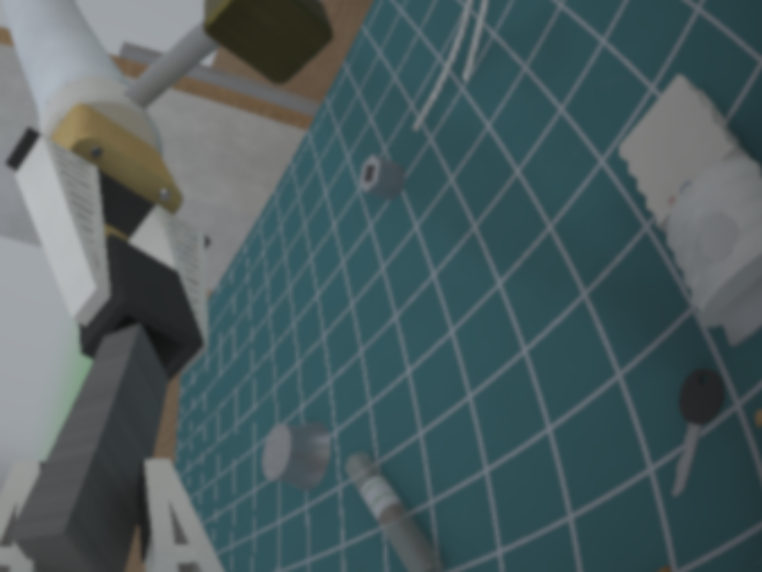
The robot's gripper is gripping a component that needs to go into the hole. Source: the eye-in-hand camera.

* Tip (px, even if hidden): x=137, y=357
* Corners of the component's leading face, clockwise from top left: x=108, y=336, x=139, y=325, x=166, y=377, x=135, y=388
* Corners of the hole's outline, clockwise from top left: x=127, y=316, x=187, y=347, x=158, y=378, x=98, y=349
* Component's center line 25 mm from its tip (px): x=119, y=412
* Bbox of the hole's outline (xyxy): [98, 316, 187, 378]
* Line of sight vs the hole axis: 39 degrees
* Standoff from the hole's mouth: 5 mm
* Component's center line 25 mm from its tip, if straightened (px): x=151, y=428
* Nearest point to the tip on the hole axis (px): x=146, y=361
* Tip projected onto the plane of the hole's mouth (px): x=135, y=344
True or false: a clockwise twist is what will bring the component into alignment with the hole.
False
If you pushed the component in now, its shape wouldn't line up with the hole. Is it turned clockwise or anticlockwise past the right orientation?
It's turned clockwise past it.
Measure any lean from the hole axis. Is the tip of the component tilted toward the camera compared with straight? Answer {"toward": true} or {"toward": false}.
{"toward": false}
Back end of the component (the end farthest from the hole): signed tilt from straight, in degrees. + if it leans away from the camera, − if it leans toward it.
-13°
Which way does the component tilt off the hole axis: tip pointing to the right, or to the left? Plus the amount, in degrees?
14 degrees right
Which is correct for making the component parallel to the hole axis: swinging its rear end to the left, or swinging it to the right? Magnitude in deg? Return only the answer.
14 degrees right
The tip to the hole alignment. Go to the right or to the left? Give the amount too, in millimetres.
2 mm right
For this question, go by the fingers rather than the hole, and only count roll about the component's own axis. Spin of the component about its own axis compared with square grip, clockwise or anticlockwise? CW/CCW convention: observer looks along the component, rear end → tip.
Anticlockwise
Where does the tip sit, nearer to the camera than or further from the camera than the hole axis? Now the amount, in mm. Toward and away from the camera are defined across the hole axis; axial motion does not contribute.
2 mm nearer
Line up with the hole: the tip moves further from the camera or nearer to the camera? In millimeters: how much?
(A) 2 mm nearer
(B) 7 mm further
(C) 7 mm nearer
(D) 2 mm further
D
